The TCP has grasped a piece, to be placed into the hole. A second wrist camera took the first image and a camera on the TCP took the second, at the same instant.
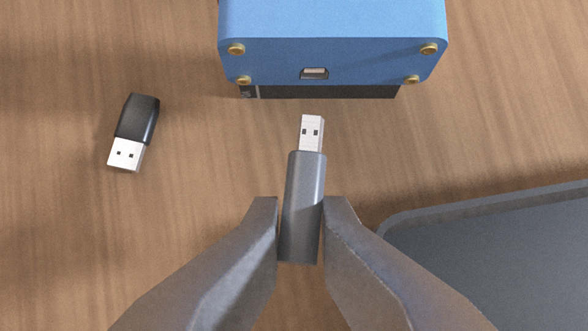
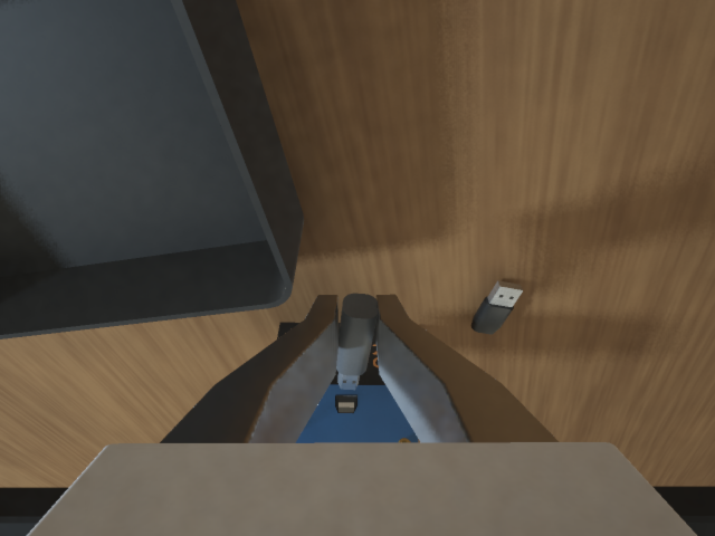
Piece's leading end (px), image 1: x=311, y=118
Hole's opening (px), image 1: x=314, y=73
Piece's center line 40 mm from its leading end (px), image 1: x=298, y=247
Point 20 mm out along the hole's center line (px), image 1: x=315, y=133
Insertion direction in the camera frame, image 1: [0.00, -0.97, 0.25]
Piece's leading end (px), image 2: x=348, y=381
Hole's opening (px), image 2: x=346, y=403
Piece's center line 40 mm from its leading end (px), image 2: x=359, y=315
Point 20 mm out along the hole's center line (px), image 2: x=345, y=376
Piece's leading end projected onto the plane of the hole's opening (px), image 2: x=348, y=402
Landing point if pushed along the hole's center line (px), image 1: x=310, y=74
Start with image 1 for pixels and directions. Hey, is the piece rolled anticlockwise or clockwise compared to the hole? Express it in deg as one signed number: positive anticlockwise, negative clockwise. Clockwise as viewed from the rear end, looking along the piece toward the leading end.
1
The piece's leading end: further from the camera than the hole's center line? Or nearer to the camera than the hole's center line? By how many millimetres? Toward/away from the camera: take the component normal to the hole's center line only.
Further, 1 mm
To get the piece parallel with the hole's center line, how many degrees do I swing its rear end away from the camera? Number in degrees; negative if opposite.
1
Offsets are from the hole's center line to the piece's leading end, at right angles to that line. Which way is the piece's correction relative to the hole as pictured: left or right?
Right
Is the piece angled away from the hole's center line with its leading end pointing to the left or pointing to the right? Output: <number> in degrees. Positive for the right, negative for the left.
6
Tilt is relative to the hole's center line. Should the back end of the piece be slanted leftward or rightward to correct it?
It should be slanted rightward.
